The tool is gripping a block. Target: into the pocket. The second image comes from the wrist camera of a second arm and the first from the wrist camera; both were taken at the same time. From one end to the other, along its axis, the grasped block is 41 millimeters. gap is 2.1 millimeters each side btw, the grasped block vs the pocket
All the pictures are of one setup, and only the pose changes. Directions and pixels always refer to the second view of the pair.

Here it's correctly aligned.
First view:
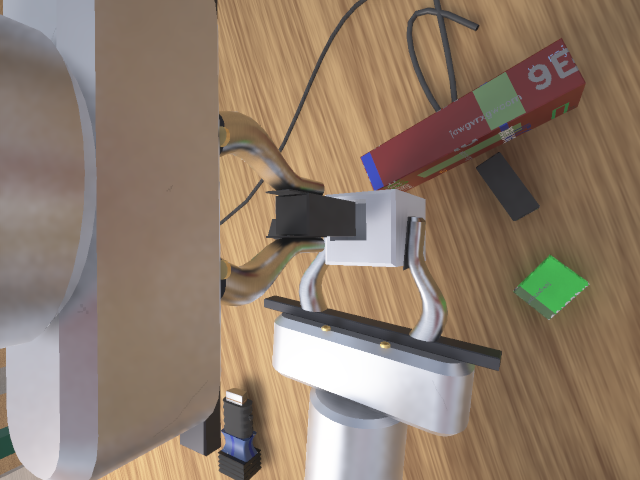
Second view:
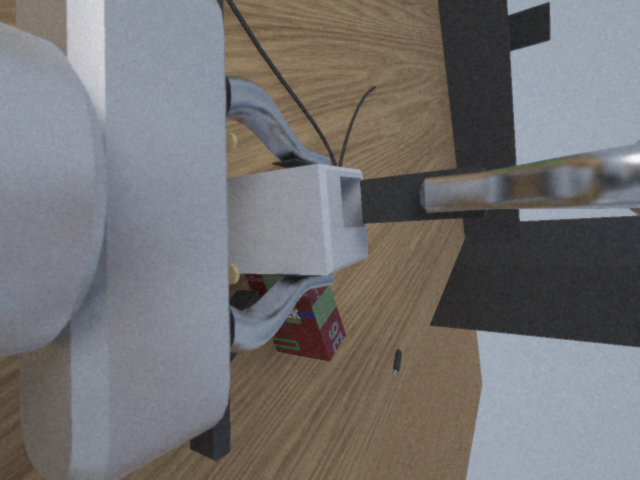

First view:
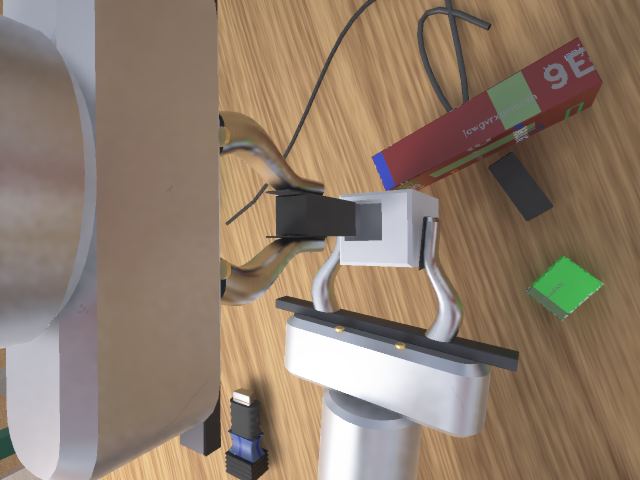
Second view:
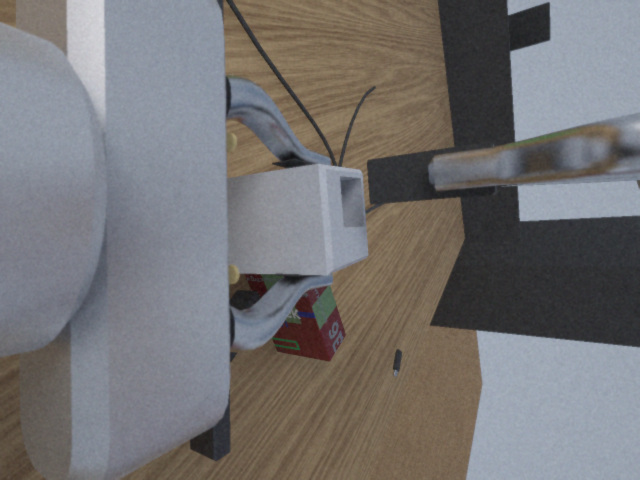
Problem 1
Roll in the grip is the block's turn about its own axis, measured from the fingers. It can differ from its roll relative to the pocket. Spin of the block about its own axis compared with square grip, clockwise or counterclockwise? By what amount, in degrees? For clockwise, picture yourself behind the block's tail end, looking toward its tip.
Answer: 0°

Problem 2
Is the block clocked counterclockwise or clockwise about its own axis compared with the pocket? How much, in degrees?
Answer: 0°

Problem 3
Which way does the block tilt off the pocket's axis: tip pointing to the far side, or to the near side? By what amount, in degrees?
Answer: 0°

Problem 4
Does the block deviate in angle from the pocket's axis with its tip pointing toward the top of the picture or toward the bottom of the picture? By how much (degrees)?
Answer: 0°

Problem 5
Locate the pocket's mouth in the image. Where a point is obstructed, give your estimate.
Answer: (353, 203)

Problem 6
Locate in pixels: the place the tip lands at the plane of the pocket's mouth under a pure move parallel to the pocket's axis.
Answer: (351, 185)

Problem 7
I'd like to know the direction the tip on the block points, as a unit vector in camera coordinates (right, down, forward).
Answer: [-0.87, 0.03, 0.49]

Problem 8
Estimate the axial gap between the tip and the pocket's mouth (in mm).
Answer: 9.7

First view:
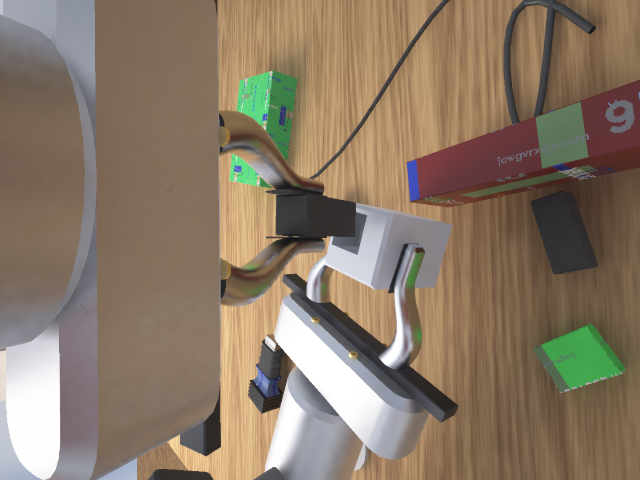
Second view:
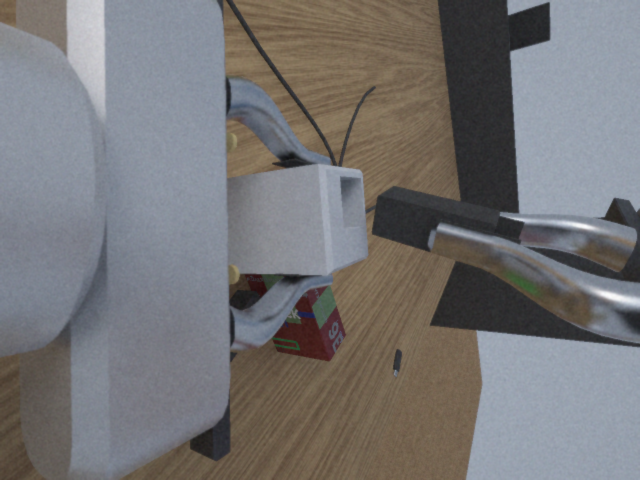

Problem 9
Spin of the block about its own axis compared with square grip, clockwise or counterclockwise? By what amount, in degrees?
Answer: 2° clockwise

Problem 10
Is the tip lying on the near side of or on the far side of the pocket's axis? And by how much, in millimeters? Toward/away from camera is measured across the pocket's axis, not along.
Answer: 5.3 mm to the far side

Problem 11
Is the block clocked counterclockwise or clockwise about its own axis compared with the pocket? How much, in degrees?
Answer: 14° counterclockwise

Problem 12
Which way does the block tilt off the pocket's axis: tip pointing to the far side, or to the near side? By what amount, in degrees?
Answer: 1° to the near side

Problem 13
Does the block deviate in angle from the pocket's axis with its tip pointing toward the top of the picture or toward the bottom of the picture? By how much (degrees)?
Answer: 19° up

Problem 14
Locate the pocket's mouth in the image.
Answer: (353, 203)

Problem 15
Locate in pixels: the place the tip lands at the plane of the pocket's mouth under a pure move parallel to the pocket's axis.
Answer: (358, 210)

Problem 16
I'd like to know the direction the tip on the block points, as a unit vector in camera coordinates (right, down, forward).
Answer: [-0.86, -0.29, 0.43]

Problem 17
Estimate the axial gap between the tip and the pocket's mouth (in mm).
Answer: 9.6

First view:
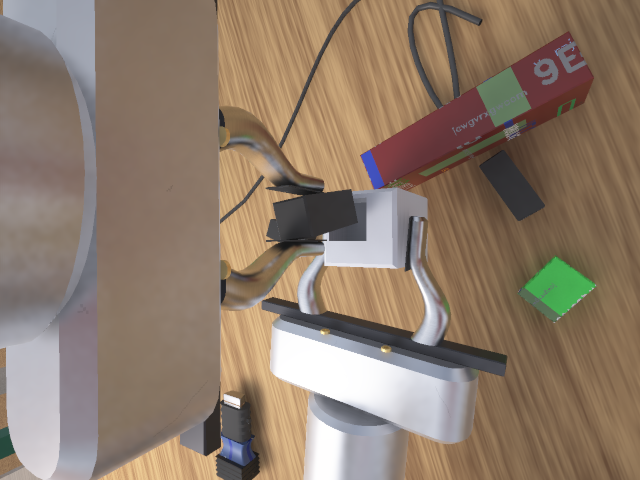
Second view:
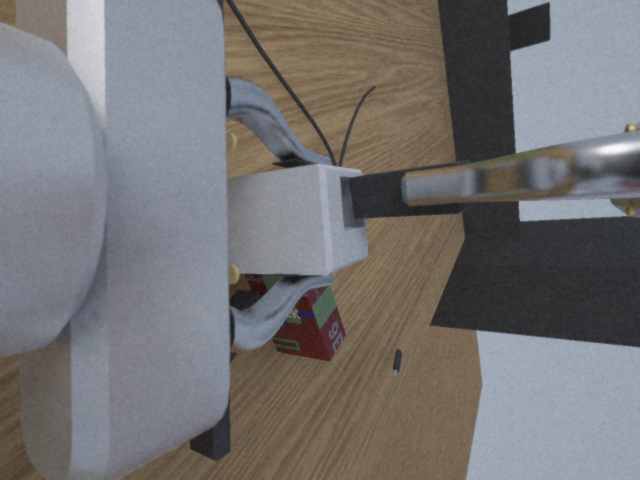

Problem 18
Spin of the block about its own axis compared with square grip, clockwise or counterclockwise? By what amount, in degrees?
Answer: 7° counterclockwise

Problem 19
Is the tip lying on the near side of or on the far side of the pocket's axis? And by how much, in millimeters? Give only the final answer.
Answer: 5.6 mm to the far side

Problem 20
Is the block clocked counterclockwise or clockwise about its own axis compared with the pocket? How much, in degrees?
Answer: 7° counterclockwise

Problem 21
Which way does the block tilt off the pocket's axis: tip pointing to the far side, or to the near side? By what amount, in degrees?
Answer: 10° to the far side

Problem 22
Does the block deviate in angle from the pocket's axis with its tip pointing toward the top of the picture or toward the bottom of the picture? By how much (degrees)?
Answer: 0°

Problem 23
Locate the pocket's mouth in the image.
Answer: (353, 203)

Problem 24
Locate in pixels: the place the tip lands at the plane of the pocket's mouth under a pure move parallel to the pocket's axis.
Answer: (358, 196)

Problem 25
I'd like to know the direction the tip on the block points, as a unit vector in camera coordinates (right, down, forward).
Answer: [-0.77, 0.00, 0.64]

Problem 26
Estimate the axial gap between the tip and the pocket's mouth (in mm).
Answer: 1.5
